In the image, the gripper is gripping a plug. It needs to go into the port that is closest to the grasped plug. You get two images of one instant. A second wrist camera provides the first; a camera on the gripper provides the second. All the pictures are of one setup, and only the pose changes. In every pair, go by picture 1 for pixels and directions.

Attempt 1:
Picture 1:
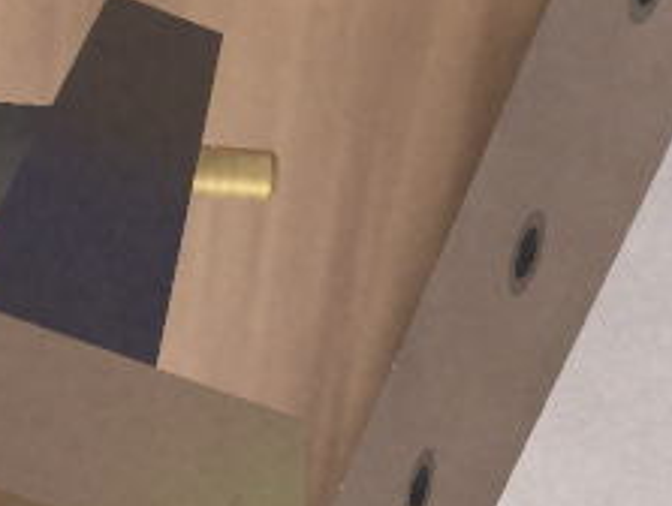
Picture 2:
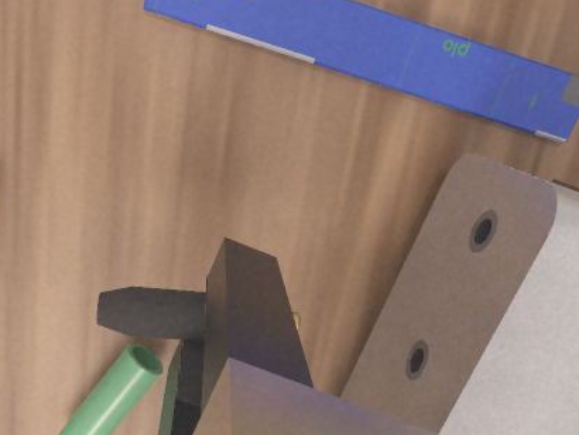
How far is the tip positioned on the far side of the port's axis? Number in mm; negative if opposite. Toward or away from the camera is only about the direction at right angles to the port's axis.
+3.7
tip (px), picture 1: (276, 176)
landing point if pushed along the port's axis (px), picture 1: (515, 251)
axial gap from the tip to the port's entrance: 27.5 mm

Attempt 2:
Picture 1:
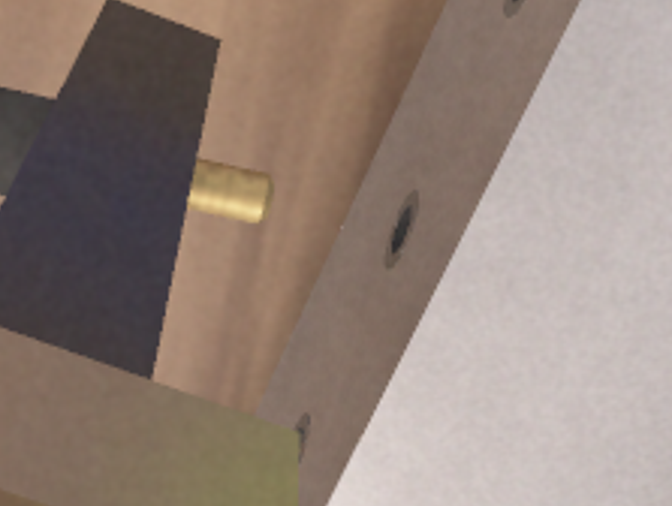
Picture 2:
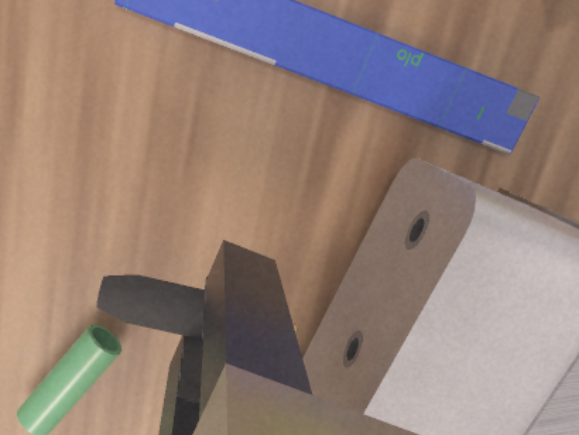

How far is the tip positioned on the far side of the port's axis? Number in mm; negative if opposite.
-5.6

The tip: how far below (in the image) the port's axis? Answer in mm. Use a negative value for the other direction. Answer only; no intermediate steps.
+2.0
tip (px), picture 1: (270, 200)
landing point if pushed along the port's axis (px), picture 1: (407, 251)
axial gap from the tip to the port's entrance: 15.9 mm
